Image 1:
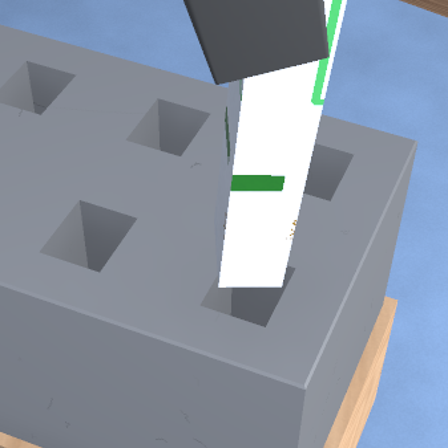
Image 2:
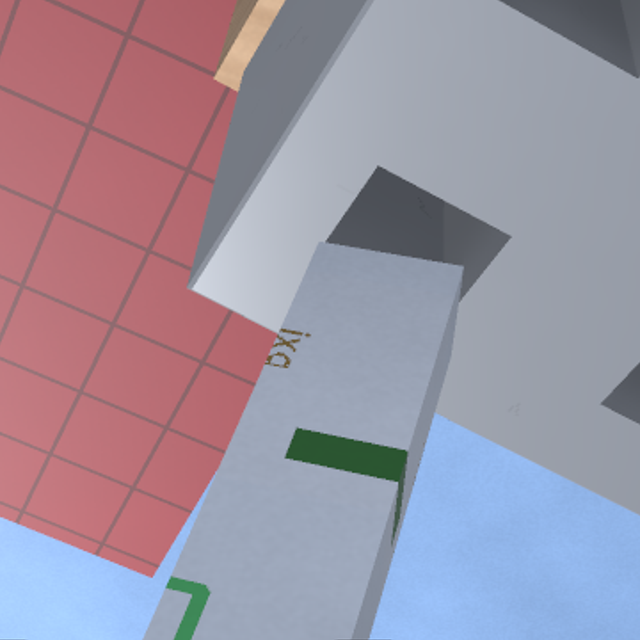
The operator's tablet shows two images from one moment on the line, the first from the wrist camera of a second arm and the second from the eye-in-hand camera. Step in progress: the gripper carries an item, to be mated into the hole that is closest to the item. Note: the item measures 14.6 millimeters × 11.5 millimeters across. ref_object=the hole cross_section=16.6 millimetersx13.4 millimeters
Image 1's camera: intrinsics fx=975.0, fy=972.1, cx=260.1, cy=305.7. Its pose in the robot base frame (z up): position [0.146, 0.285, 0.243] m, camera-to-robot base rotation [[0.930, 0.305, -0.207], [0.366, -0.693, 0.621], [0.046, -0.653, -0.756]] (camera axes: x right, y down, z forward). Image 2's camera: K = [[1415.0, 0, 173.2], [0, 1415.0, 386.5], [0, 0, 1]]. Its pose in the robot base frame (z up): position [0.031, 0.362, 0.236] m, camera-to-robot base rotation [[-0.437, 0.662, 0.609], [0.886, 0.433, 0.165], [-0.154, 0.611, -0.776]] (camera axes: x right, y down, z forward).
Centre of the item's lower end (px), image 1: (247, 254)
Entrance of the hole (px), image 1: (248, 286)
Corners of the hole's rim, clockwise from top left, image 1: (233, 248), (295, 268), (265, 327), (199, 305)
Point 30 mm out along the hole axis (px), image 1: (255, 169)
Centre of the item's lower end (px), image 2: (386, 297)
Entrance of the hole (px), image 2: (411, 247)
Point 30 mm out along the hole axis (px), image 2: (403, 420)
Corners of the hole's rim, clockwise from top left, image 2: (378, 165), (511, 236), (442, 323), (314, 257)
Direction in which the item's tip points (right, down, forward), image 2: [0.32, -0.62, 0.72]
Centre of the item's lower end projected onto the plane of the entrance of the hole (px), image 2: (390, 238)
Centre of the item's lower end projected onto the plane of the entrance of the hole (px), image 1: (245, 295)

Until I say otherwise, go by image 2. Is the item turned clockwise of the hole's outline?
No.

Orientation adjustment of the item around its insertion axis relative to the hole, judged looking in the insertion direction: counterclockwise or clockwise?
clockwise

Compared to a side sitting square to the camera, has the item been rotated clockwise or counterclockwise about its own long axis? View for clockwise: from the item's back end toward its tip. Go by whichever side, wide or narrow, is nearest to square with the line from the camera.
Counterclockwise

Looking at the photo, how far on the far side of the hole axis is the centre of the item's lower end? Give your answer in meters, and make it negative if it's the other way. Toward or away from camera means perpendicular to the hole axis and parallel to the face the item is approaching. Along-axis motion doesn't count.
-0.0010

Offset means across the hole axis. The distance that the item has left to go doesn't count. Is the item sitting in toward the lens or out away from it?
in

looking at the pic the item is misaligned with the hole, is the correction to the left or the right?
to the right

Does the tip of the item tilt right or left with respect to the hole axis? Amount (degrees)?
Right, 10 degrees

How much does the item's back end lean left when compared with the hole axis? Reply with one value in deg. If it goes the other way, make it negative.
+10

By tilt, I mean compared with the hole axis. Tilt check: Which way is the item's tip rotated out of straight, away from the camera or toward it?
The tip is rotated 2° toward the camera.

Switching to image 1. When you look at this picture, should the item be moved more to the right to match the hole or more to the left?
right

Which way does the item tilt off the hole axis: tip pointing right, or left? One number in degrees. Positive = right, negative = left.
-4

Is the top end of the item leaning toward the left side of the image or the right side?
Right side
